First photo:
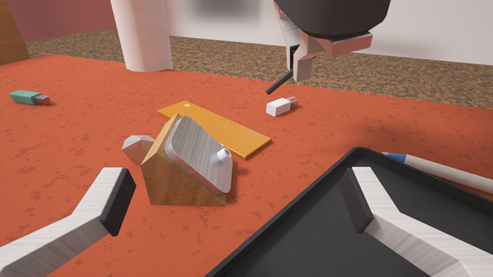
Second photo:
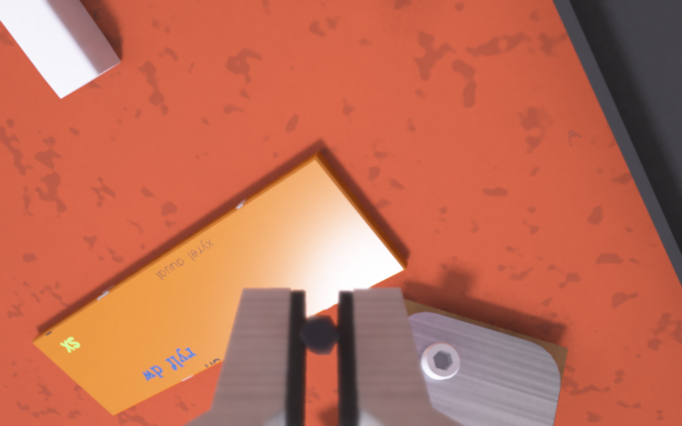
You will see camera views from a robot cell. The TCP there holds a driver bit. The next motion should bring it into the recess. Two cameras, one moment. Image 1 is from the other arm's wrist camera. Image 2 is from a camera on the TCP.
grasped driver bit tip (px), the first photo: (267, 93)
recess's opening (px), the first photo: (227, 152)
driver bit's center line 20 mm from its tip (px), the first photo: (288, 75)
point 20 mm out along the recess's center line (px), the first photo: (249, 137)
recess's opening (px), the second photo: (443, 360)
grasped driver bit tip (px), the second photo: (323, 344)
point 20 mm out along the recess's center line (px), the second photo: (460, 355)
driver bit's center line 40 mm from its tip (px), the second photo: (320, 335)
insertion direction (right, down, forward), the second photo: [-0.02, 0.28, 0.96]
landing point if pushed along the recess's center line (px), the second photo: (324, 357)
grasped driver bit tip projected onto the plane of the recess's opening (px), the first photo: (223, 126)
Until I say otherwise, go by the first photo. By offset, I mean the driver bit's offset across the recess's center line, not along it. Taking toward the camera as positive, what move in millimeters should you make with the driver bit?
23 mm
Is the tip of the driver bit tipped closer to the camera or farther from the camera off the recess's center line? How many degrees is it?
farther, 1°
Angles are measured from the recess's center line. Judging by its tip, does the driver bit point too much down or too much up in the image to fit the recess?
down
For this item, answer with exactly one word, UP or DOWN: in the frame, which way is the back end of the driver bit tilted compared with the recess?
UP
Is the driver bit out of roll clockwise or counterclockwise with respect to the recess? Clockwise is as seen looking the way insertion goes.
counterclockwise
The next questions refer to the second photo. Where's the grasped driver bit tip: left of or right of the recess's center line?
left
